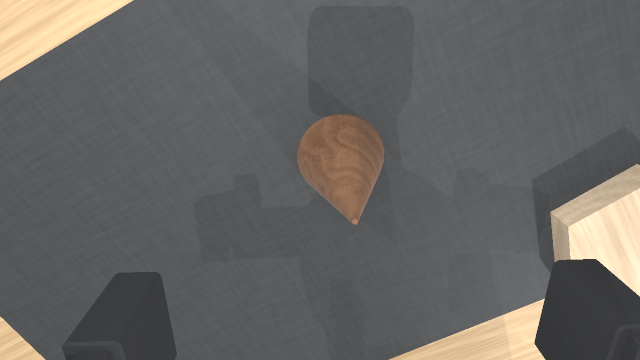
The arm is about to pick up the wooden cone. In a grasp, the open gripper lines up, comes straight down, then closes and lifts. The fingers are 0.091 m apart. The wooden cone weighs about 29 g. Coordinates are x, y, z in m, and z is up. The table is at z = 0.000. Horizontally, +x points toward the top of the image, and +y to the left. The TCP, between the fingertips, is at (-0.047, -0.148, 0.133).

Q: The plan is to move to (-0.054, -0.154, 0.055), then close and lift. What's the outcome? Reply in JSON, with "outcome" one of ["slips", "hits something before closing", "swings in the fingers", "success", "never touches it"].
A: {"outcome": "success"}
